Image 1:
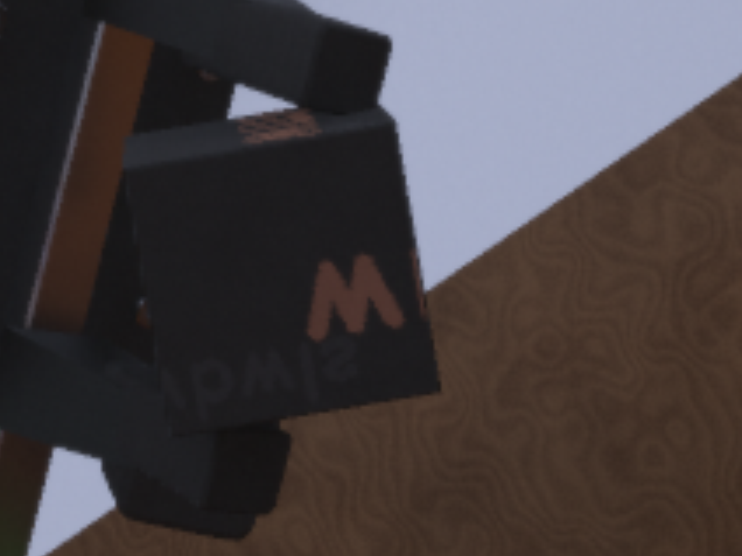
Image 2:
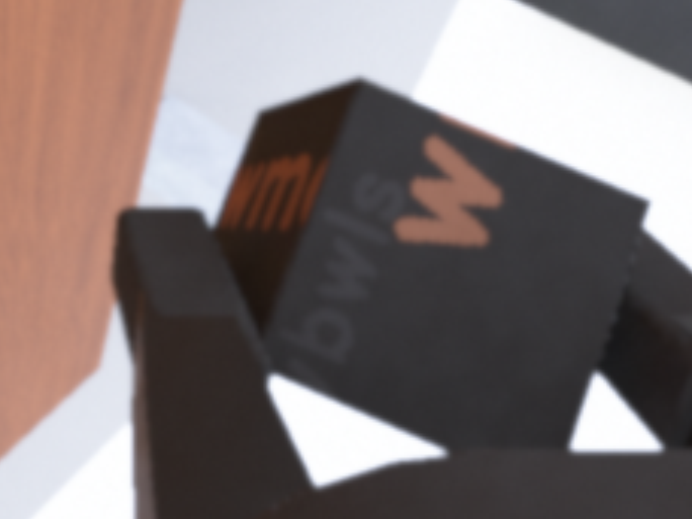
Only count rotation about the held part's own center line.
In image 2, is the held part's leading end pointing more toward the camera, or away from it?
away
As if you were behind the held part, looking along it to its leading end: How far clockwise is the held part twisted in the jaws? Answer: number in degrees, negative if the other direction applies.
24
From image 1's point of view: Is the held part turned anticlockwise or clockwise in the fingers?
anticlockwise
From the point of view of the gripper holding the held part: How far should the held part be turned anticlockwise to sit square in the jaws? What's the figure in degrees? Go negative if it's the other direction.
24
